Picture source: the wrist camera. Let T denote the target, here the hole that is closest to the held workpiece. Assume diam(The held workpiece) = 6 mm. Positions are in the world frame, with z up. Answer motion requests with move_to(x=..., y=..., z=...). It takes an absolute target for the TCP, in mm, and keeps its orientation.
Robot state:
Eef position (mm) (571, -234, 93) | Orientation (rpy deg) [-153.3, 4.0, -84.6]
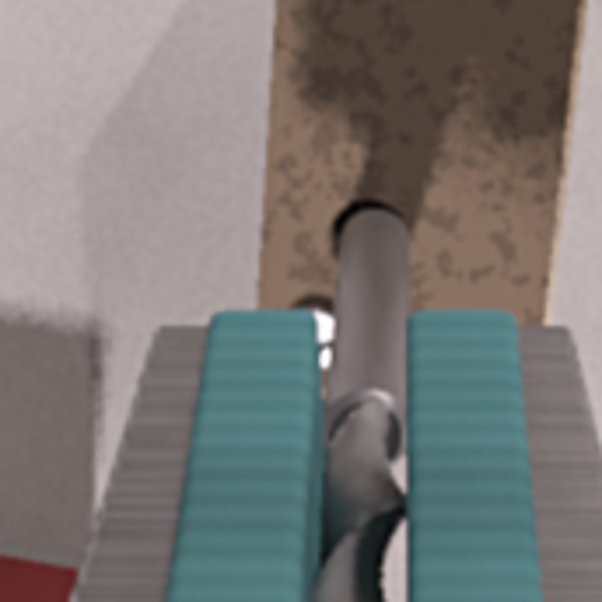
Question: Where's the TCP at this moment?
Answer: (571, -234, 93)

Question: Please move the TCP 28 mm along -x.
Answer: move_to(x=543, y=-234, z=93)
